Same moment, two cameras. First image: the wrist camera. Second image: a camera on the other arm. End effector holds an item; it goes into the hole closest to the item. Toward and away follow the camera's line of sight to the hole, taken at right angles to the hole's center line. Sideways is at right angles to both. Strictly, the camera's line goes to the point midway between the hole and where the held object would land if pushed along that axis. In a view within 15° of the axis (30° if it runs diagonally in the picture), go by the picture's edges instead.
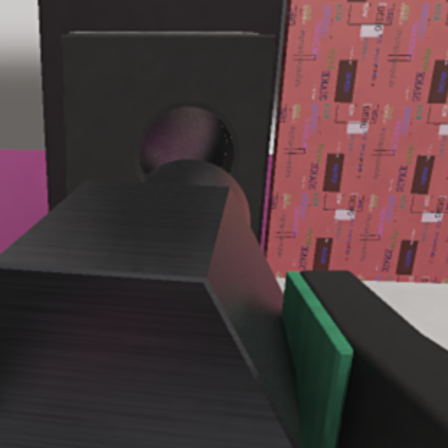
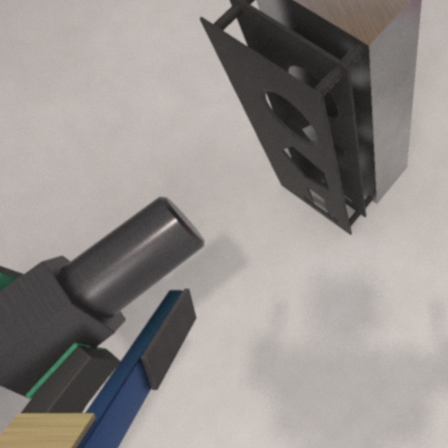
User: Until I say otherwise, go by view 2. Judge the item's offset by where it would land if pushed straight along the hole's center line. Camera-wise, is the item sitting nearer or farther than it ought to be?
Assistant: farther
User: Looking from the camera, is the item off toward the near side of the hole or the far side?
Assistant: Far side
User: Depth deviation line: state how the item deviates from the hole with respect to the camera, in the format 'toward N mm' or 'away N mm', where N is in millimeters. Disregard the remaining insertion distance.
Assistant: away 5 mm
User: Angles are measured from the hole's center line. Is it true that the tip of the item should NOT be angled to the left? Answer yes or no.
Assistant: no
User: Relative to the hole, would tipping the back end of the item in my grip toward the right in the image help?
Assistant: Yes
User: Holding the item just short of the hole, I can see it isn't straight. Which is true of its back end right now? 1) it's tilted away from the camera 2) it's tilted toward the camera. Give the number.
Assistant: 1
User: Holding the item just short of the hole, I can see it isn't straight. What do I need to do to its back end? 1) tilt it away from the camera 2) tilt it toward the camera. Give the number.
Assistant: 2
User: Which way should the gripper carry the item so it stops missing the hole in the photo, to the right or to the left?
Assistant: It should carry it to the right.
